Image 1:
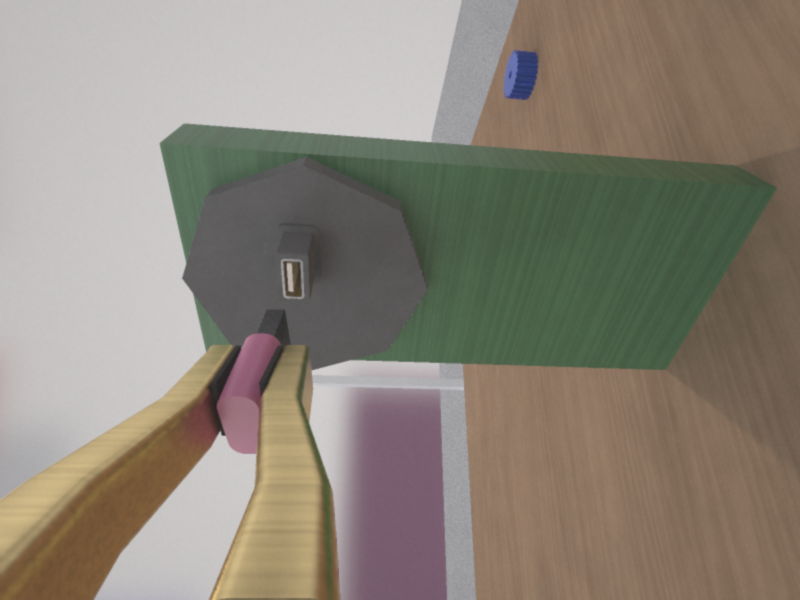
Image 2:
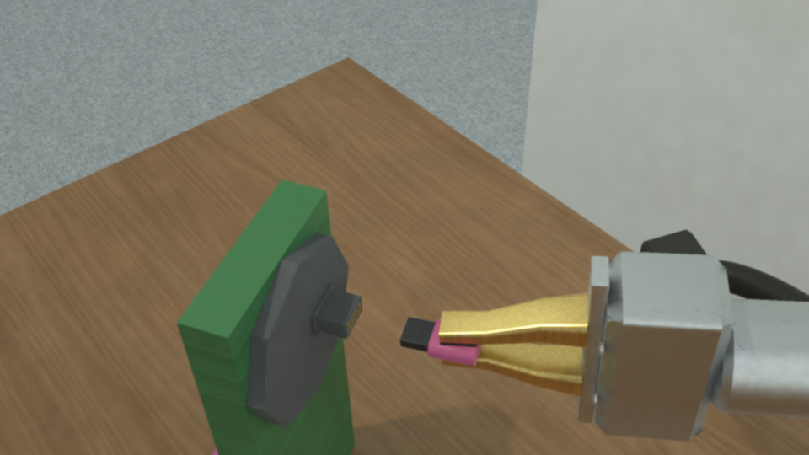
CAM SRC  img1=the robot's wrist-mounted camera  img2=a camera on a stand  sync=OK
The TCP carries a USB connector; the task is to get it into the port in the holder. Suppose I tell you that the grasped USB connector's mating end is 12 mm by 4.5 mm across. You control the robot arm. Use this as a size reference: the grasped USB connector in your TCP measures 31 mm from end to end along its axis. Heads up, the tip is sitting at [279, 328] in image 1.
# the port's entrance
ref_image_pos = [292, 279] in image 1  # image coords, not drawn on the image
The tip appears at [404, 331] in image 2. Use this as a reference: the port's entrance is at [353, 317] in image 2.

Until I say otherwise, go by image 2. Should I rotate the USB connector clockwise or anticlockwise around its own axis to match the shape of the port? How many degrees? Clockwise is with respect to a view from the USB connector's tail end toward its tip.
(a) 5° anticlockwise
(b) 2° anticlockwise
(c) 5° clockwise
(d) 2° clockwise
c

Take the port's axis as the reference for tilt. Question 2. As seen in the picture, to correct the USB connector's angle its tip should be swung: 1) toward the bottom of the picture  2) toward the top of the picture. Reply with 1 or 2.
2
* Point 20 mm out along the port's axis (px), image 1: [281, 323]
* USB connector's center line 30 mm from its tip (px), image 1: [244, 423]
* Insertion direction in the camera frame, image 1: [-0.05, -0.59, 0.81]
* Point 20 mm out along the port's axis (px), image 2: [399, 330]
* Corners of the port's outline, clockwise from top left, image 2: [359, 302], [360, 310], [348, 332], [347, 324]
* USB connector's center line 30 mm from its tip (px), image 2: [477, 346]
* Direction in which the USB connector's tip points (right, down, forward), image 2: [-0.95, -0.16, 0.27]
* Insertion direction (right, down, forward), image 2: [-0.93, -0.23, 0.27]
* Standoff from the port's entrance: 22.1 mm
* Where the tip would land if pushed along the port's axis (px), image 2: [354, 317]
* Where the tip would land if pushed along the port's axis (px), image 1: [292, 279]
